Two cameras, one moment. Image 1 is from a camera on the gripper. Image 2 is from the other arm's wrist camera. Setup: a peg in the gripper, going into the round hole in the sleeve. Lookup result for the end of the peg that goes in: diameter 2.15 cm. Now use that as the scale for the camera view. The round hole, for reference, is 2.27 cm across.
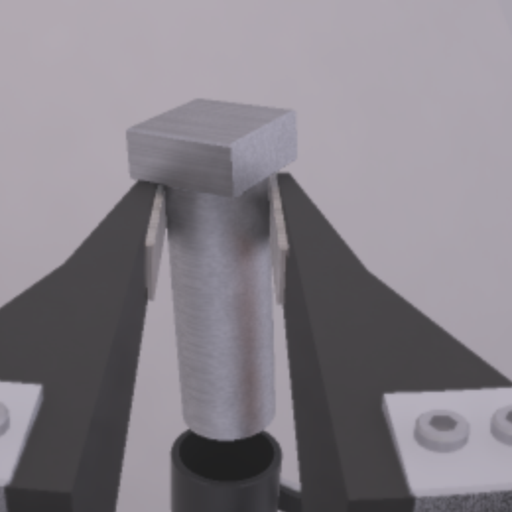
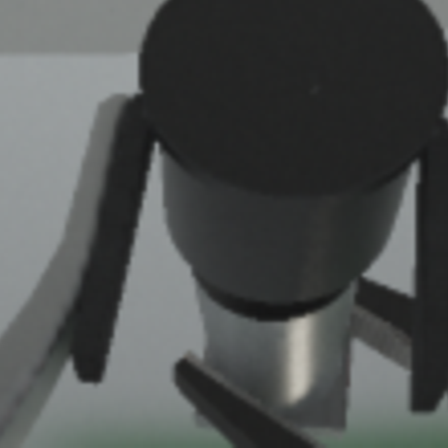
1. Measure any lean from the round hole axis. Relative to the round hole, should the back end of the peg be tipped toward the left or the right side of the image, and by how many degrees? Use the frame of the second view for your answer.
Toward the left side, 3 degrees
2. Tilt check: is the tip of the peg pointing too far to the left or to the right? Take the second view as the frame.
left
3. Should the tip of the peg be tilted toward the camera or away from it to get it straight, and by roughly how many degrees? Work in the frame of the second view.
Away from the camera, 3°
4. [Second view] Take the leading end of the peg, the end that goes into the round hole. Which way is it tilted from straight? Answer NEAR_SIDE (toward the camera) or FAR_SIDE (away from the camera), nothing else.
NEAR_SIDE
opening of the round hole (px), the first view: (226, 451)
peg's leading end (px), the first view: (229, 412)
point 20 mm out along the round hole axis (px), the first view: (229, 384)
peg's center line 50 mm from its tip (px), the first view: (218, 217)
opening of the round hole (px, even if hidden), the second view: (280, 203)
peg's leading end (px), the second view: (275, 245)
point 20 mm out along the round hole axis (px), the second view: (272, 266)
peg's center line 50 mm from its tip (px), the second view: (277, 344)
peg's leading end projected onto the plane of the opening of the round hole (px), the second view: (280, 205)
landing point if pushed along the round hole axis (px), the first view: (227, 451)
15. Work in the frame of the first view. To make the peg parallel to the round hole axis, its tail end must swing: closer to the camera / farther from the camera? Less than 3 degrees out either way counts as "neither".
neither
